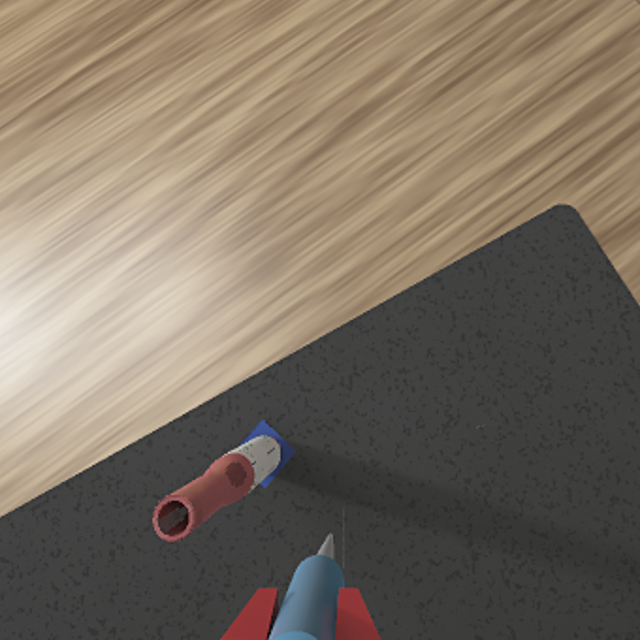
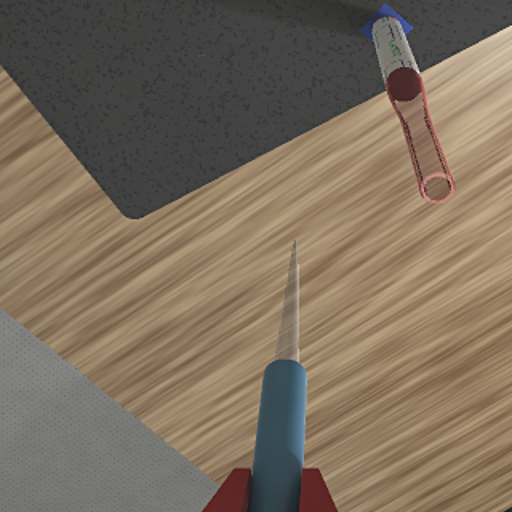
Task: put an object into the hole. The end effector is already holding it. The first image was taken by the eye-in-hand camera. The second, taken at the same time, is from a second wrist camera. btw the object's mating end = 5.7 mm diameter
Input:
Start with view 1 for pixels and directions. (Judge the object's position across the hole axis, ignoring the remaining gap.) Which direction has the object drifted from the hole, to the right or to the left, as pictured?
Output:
It has drifted to the right.
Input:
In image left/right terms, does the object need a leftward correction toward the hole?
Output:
Yes
